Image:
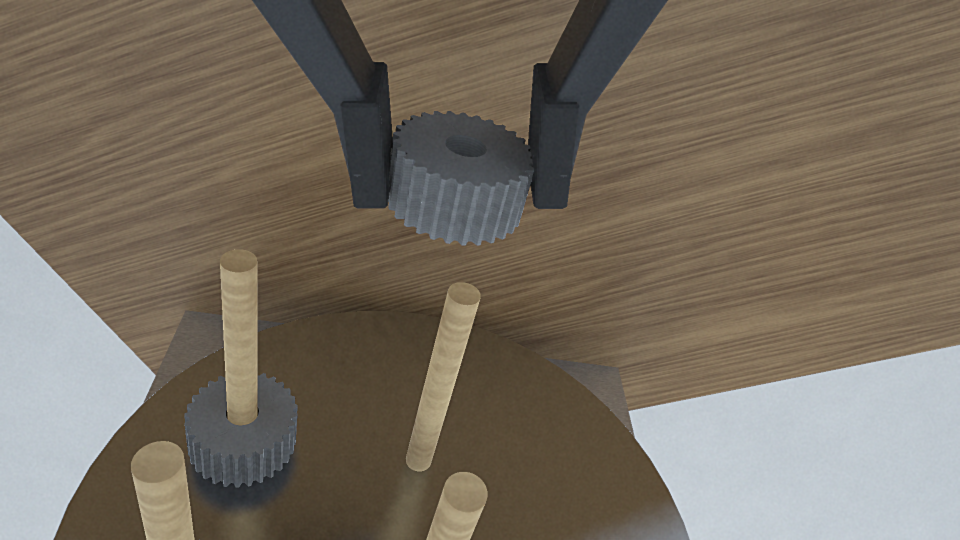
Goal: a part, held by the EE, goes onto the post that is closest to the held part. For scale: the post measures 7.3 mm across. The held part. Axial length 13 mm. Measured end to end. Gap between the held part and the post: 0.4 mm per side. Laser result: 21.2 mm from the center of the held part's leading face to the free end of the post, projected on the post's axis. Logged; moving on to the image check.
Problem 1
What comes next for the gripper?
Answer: Shift the part 6.8 mm right and 1.7 mm closer to the camera. Then push it straight on.
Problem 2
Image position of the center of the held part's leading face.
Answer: [454, 202]
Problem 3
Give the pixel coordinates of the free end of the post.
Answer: [464, 293]
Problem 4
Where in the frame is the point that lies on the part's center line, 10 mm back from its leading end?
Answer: [463, 159]
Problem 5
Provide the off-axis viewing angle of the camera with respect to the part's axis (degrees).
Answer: 56.8°
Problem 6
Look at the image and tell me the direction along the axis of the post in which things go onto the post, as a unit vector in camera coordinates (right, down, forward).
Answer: [-0.21, 0.75, 0.63]
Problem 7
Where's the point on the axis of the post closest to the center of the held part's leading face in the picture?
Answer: [485, 216]
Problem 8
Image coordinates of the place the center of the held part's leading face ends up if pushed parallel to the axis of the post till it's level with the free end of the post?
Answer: [435, 280]
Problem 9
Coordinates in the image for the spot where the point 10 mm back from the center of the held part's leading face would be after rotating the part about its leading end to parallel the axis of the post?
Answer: [463, 160]
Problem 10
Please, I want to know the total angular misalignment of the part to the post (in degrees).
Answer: 1.4°
